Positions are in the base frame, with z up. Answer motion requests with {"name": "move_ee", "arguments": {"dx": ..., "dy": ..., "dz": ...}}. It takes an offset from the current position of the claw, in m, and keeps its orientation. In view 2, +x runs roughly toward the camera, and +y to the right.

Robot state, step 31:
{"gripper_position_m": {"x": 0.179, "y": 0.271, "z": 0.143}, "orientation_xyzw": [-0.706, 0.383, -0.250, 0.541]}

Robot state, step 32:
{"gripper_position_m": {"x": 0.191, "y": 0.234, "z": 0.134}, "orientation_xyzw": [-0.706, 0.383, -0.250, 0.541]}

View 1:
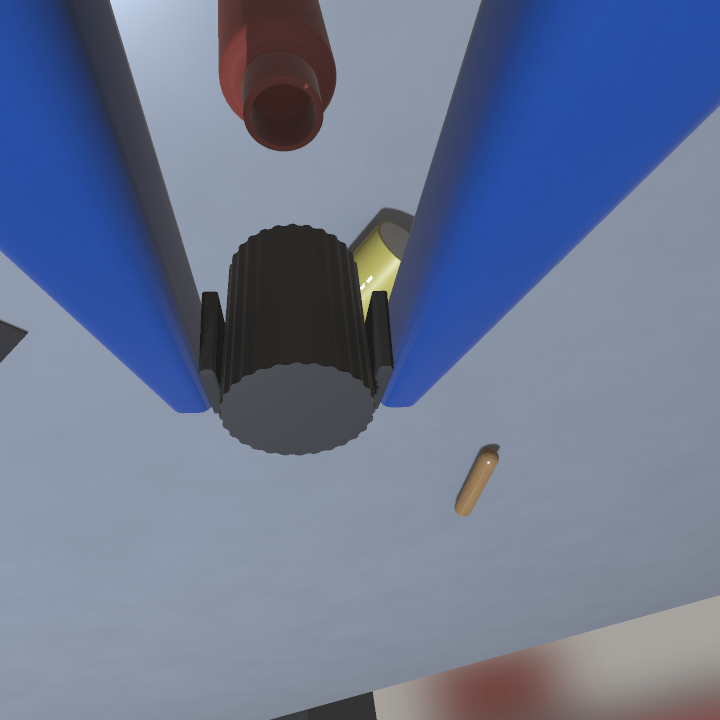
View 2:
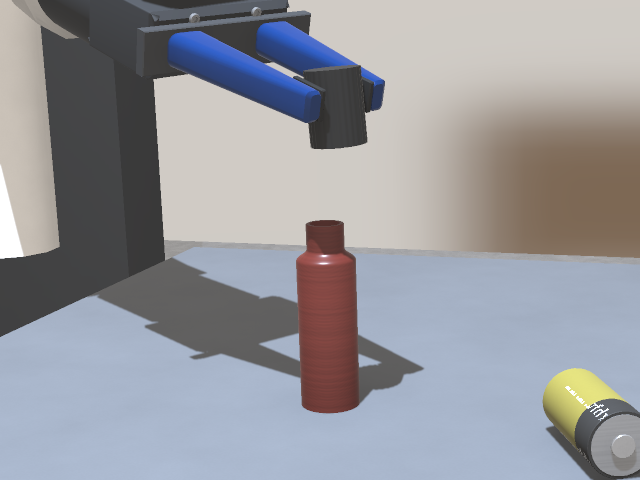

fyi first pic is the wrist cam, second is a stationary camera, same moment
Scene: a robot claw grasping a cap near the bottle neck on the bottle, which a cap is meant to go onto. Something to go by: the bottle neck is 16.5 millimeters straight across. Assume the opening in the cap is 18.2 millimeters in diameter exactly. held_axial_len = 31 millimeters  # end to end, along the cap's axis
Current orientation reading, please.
[-0.706, 0.383, -0.250, 0.541]

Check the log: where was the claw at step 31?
{"x": 0.179, "y": 0.271, "z": 0.143}

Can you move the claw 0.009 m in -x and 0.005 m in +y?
{"name": "move_ee", "arguments": {"dx": -0.009, "dy": 0.005, "dz": 0.000}}
